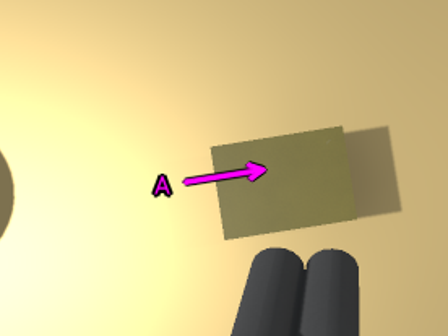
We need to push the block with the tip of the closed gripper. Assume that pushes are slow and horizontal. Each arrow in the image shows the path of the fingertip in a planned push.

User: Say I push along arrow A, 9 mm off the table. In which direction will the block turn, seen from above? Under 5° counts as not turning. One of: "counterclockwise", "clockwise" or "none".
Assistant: clockwise
